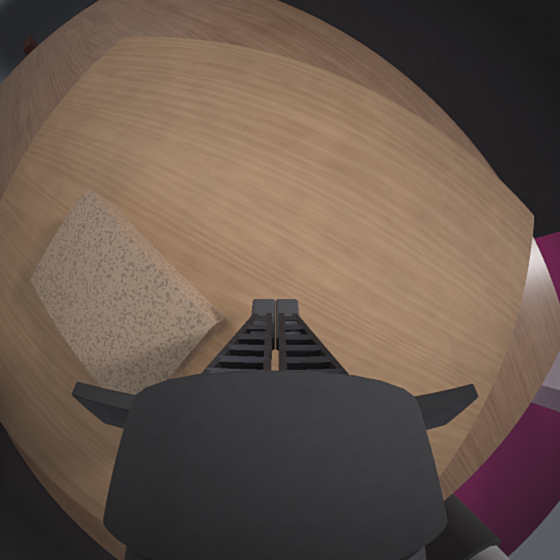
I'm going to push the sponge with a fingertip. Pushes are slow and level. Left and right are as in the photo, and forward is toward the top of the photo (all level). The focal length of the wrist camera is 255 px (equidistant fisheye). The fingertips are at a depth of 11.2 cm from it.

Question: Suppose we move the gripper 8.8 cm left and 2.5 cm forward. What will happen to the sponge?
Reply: It slides, and turns counterclockwise by about 15° (seen from above).

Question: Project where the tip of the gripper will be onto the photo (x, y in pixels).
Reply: [108, 254]

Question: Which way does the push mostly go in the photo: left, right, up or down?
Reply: left

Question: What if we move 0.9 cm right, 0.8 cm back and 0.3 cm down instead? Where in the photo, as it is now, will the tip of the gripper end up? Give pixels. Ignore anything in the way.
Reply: [295, 323]

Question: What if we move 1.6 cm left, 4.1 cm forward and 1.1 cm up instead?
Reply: [237, 209]

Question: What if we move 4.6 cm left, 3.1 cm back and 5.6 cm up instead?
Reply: [111, 416]

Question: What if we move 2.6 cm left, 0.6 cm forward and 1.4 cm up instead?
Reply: [209, 290]

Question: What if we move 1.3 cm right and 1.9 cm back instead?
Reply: [304, 348]
